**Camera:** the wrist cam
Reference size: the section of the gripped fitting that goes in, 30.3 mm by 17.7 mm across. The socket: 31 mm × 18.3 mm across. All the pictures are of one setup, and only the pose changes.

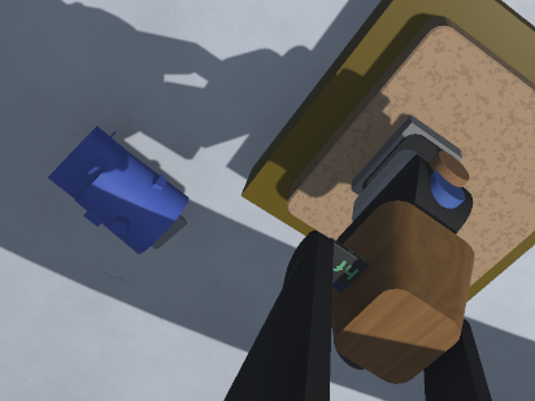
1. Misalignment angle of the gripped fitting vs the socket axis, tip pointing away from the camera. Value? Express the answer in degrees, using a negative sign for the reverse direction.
2
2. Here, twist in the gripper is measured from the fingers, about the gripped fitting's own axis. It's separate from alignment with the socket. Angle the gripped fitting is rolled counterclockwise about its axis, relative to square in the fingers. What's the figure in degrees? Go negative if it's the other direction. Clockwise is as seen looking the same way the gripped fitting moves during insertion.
0
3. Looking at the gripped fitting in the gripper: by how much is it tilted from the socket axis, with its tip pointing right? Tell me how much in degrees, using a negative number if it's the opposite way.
2
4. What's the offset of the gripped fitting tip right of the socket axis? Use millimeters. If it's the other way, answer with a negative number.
-3.2
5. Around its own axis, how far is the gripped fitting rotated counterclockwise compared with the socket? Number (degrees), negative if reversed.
0

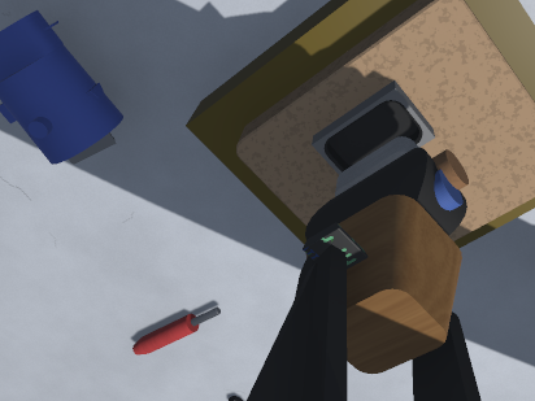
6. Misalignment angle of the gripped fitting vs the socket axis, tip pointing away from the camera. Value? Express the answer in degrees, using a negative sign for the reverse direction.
-2
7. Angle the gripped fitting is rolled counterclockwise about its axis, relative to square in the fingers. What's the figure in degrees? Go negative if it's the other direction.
-15
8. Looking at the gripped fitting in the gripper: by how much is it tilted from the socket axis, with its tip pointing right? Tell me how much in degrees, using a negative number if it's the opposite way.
2
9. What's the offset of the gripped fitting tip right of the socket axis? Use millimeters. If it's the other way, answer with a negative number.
3.5
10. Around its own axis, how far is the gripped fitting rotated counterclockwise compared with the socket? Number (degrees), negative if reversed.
1

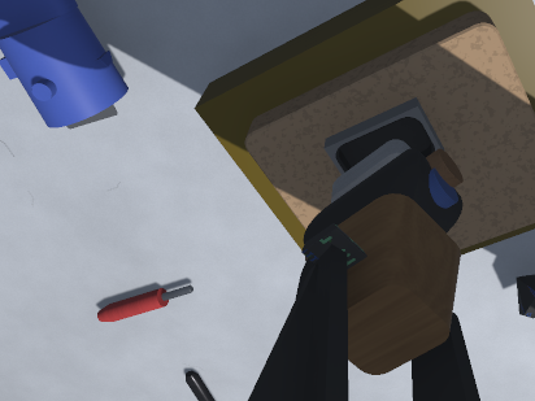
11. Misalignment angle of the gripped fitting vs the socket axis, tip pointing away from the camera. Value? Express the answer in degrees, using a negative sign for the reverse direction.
2
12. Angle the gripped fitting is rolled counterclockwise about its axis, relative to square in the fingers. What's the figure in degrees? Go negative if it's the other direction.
-13
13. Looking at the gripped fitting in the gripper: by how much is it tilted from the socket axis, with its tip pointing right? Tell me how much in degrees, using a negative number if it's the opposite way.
0
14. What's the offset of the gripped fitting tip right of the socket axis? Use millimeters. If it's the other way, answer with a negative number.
-2.3
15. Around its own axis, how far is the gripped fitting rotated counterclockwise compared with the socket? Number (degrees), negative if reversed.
13

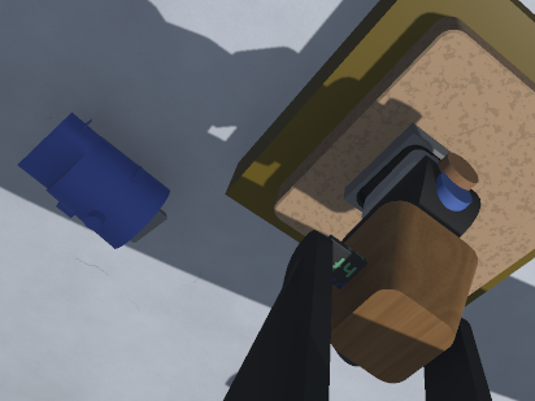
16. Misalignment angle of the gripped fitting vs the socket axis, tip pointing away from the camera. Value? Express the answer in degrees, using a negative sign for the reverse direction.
5
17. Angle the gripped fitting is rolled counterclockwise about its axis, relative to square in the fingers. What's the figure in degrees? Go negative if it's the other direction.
0
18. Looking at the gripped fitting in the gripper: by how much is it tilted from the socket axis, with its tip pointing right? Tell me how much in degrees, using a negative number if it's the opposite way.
5
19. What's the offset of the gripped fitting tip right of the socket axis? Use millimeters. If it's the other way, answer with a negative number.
1.8
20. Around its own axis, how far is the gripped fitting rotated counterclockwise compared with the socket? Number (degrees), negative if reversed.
3

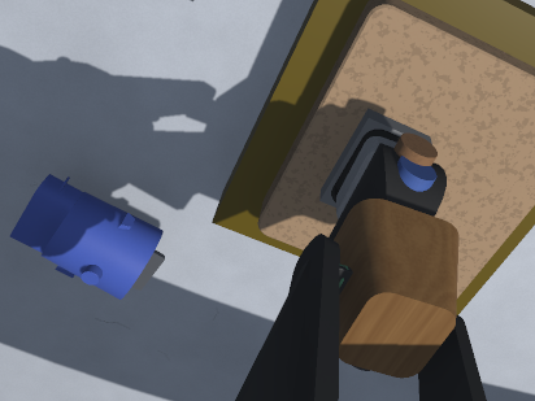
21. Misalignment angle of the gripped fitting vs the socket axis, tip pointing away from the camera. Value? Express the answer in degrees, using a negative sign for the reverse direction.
-1
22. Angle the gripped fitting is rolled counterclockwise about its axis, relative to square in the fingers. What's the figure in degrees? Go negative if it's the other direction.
12
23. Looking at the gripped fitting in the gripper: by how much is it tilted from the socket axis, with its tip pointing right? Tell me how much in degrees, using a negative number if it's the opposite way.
-2
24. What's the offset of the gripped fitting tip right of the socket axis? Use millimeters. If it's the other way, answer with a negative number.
0.0
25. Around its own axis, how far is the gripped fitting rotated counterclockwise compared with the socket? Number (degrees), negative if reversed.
3
